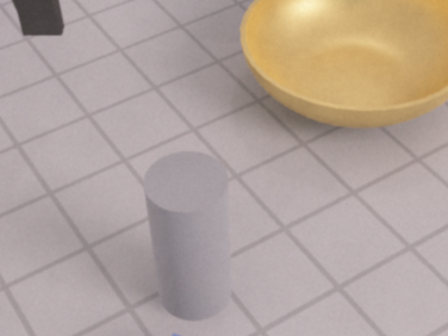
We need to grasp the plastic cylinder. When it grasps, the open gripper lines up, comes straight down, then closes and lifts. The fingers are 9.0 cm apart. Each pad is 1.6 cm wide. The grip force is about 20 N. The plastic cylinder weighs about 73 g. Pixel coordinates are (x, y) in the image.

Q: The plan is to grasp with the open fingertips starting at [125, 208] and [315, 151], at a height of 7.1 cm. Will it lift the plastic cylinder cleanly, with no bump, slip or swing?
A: Yes
